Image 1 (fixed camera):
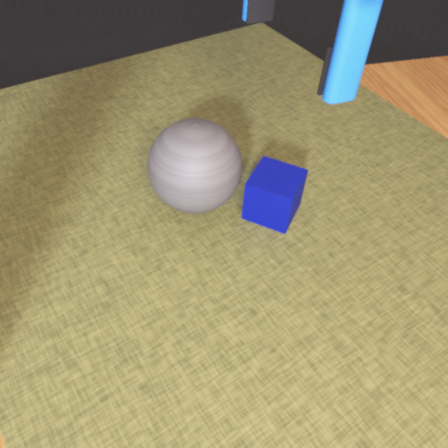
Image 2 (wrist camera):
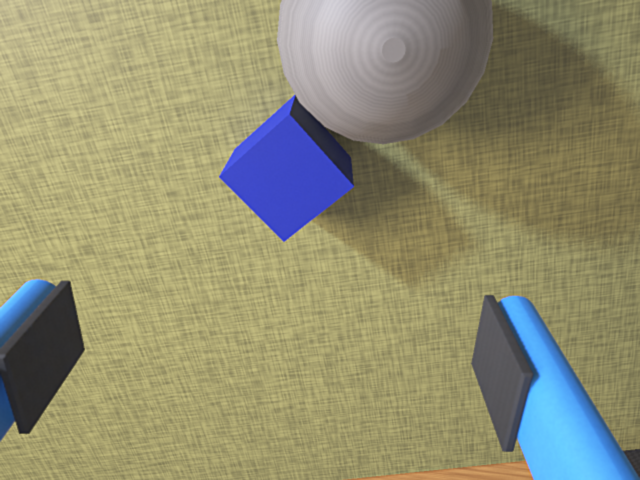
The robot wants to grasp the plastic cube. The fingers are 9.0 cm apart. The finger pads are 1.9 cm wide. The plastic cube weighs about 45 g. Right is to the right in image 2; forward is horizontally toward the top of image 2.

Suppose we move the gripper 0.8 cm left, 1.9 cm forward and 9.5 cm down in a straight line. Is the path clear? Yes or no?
No
